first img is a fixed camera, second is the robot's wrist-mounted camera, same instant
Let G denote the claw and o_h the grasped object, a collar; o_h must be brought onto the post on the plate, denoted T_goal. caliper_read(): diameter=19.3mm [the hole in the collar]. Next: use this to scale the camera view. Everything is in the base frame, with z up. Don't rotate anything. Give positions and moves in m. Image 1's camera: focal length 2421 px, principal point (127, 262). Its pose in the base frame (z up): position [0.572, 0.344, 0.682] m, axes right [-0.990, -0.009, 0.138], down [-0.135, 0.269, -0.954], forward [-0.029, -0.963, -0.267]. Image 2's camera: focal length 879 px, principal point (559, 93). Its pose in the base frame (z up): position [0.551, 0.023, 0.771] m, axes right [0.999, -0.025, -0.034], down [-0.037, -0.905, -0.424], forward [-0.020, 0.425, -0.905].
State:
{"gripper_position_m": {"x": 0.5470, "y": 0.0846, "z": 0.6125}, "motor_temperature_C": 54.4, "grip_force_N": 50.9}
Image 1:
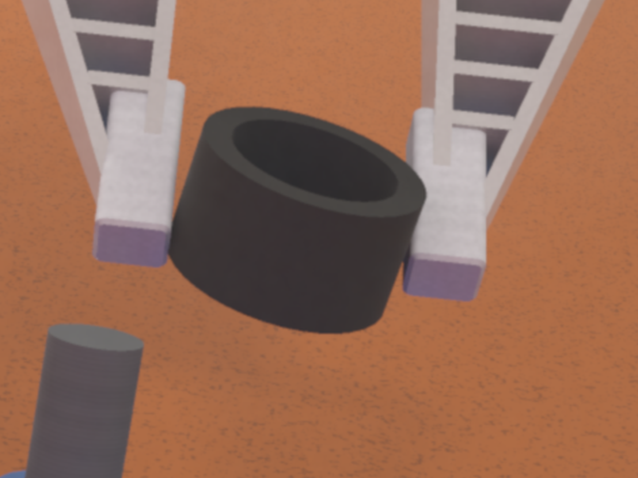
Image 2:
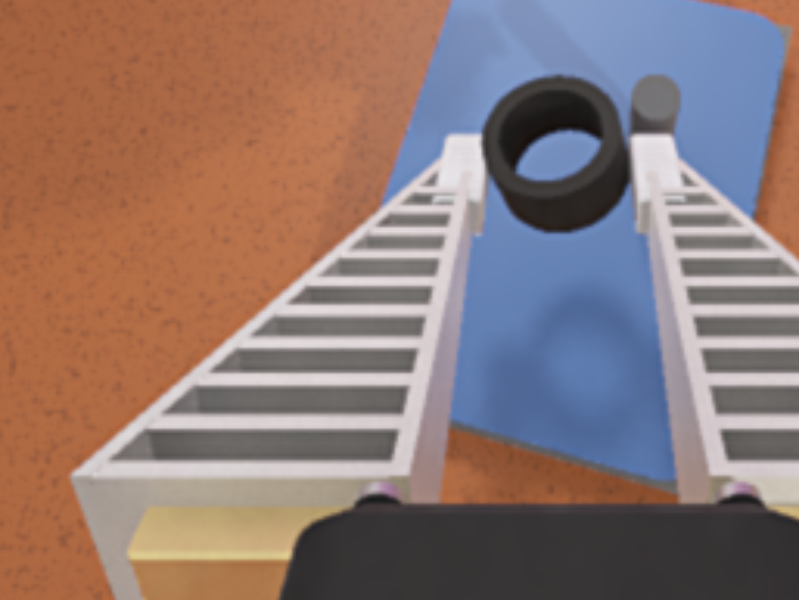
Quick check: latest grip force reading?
50.9 N
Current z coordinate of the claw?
0.6125 m
